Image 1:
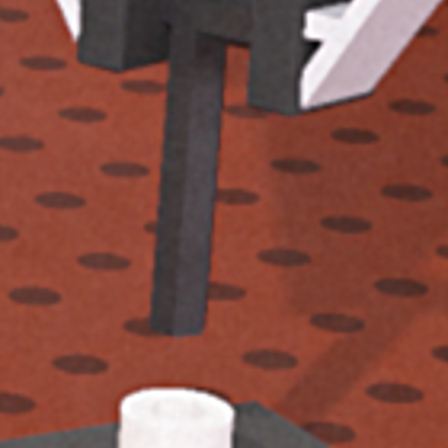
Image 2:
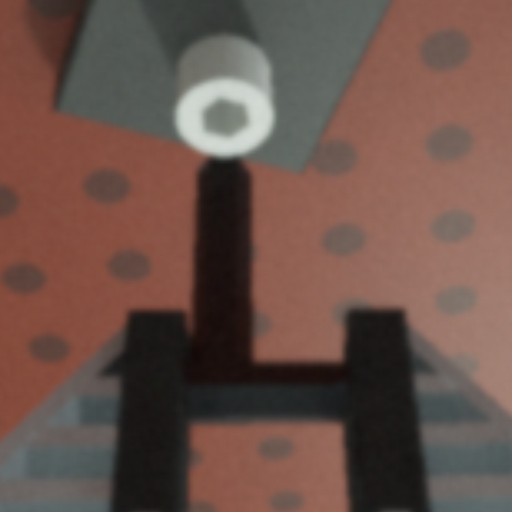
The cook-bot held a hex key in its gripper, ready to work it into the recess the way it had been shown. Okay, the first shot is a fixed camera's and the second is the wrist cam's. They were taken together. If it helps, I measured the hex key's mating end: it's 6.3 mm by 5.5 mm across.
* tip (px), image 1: (177, 329)
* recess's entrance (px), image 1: (177, 410)
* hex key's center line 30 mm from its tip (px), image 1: (198, 47)
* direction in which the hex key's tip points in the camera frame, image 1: [-0.02, 0.97, 0.24]
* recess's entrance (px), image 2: (224, 118)
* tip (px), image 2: (224, 172)
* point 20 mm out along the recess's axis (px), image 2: (228, 236)
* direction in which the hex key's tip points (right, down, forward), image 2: [-0.01, -0.68, 0.74]
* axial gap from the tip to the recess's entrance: 9.0 mm
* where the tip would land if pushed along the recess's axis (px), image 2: (222, 121)
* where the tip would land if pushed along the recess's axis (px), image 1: (171, 410)
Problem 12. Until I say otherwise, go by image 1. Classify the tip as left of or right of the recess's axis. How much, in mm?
left, 0.5 mm
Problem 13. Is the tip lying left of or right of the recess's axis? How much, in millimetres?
left, 0.5 mm
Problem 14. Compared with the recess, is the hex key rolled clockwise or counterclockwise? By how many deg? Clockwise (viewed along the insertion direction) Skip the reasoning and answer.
counterclockwise, 20.3 deg
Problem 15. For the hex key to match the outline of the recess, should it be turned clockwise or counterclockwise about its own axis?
clockwise
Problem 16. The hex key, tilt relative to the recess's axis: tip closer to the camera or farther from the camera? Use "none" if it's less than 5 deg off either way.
none
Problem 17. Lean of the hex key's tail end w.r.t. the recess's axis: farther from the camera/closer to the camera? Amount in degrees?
farther, 3.7 deg
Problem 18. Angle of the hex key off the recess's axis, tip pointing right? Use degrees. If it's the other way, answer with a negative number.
-0.6
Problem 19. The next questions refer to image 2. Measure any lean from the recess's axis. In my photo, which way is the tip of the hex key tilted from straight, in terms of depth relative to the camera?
Away from the camera
